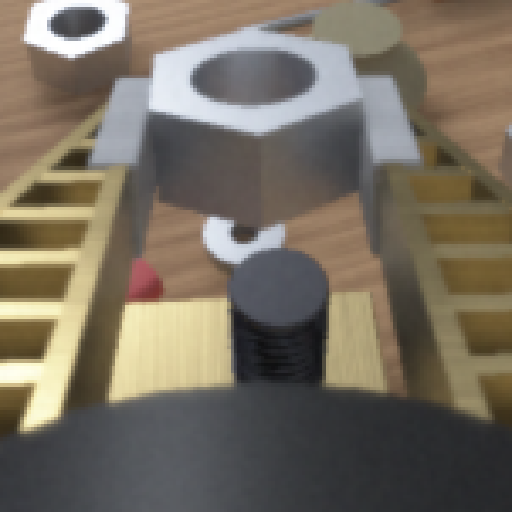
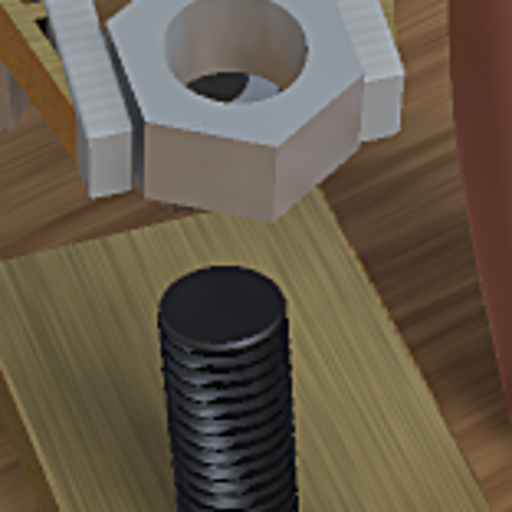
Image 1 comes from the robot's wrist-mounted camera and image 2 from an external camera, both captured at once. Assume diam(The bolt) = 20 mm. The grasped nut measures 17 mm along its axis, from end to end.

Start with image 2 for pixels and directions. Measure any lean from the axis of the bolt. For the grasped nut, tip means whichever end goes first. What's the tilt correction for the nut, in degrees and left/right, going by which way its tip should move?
4° right
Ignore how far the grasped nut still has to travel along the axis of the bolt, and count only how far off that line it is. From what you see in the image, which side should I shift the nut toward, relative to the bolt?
The left
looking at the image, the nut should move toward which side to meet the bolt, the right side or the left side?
the left side
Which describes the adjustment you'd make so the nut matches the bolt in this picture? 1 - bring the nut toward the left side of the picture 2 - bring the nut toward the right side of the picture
1
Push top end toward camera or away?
away
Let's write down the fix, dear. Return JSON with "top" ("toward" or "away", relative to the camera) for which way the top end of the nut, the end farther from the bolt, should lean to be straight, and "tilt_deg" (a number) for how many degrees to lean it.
{"top": "away", "tilt_deg": 13}
